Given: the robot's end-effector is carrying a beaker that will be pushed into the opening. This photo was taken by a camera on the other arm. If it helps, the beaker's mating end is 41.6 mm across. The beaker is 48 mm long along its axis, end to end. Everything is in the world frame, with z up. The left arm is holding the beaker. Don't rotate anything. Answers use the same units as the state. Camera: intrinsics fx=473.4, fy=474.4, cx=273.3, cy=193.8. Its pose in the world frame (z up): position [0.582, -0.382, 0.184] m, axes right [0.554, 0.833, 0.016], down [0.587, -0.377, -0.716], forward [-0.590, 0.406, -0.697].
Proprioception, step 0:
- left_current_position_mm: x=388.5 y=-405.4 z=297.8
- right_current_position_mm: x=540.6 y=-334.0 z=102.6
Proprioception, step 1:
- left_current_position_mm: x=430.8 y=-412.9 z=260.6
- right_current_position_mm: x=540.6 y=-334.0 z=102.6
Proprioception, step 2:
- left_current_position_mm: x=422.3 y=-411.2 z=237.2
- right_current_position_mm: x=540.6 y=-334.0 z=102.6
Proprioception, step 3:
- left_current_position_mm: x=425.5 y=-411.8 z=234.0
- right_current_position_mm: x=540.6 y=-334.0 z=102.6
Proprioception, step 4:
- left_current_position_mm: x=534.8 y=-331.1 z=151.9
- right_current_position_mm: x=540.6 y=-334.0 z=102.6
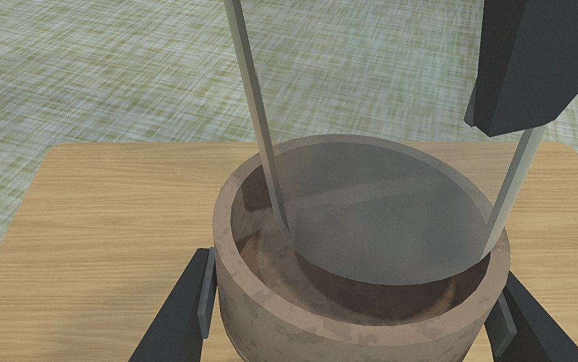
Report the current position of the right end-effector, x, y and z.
x=540.6 y=-334.0 z=102.6
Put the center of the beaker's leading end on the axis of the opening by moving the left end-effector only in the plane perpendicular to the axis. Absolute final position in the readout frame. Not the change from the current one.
x=533.4 y=-335.7 z=152.0
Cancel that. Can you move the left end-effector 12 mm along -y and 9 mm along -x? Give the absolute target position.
x=525.8 y=-343.1 z=151.9
